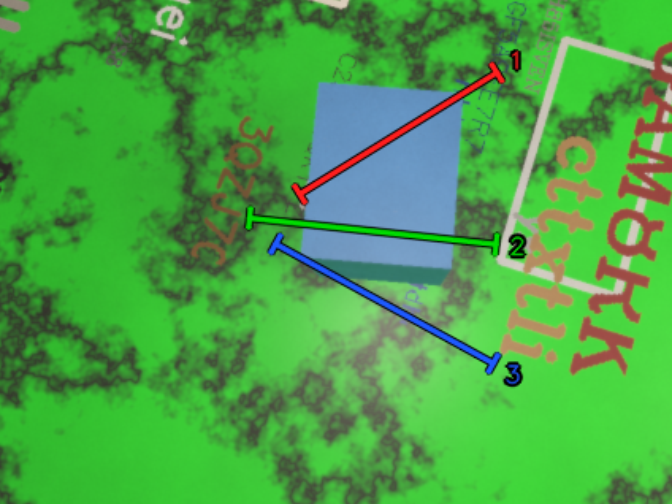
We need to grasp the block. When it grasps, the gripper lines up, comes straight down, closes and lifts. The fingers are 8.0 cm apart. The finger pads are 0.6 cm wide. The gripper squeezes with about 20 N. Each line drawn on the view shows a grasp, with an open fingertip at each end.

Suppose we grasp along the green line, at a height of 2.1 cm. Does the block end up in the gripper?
Yes
